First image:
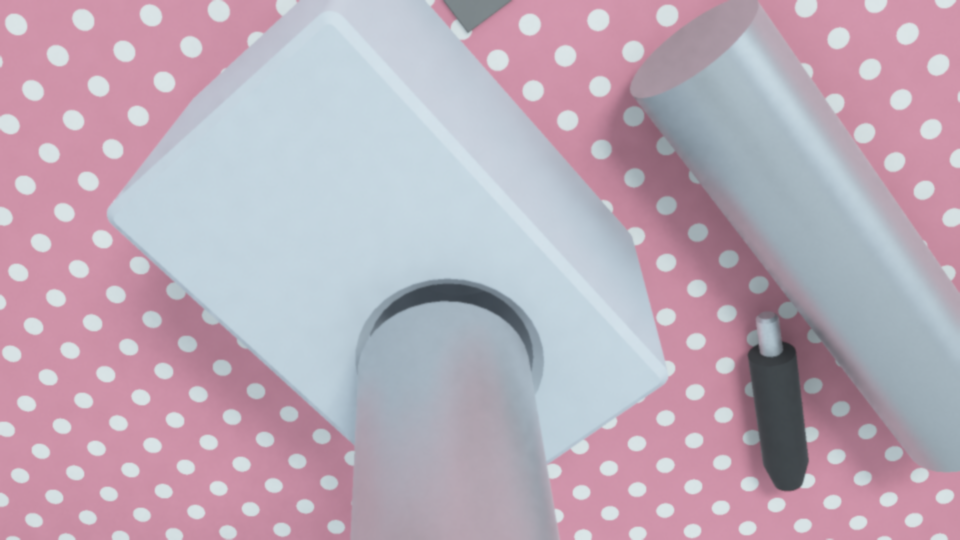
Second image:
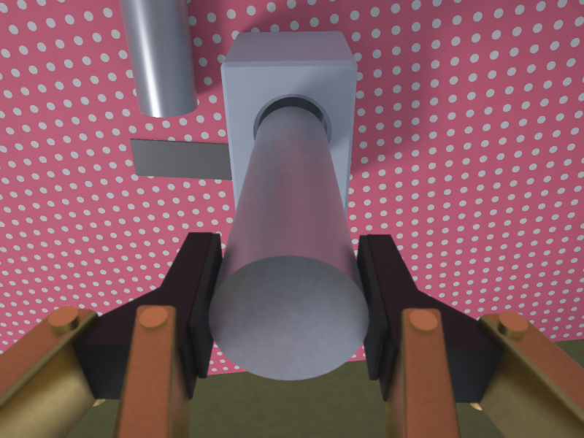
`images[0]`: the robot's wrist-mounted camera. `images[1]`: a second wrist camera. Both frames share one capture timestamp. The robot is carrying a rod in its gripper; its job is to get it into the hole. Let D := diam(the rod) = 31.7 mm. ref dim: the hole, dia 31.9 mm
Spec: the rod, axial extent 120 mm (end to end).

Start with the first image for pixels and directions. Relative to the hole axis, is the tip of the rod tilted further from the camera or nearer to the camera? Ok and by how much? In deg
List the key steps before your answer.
If it were straight, the rod would be seen about 32° from end-on
It's seen about 37° from end-on
Its back end leans 37 - 32 = 5° further from the camera, so its tip points nearer to the camera
Final answer: Nearer, 5°
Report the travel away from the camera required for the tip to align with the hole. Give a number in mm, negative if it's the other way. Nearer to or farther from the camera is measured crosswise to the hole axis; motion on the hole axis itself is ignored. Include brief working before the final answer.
The first image: tip at (444, 373), hole at (449, 362)
The second image: tip at (291, 142), hole at (292, 132)
Let g be the gap along the axis, d the offset away from the first image's camera, and s the offset to the right in the first image
s ≈ -0.9 mm
In the first image it looks 2.0 mm out along the axis: 0.52 g + 0.86 d = 2.0
In the second image it looks 4.1 mm out along the axis: 0.39 g - 0.66 d - 0.64 s = 4.1
Solving: g = 6.4 mm, d = -1.6 mm
Final answer: +1.6
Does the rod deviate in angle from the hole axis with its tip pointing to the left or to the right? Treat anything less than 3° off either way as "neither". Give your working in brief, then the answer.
Tip at (444, 373)
30 mm back along its center line: (451, 484)
If it were straight, that would be at (436, 471)
The difference has a component of 15.5 px to the right
At about 6.21 px/mm, that's 15.5 / 6.21 = 2.5 mm
Its back end leans asin(2.5 / 30) = 5° that way, so its tip points to the left
Final answer: Left
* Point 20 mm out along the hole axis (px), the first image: (445, 422)
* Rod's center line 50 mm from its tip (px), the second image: (290, 185)
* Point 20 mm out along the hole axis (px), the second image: (292, 151)
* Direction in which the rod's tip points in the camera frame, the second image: [0.00, -0.46, 0.89]
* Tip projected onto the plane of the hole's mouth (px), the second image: (291, 136)
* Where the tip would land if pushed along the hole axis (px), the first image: (445, 355)
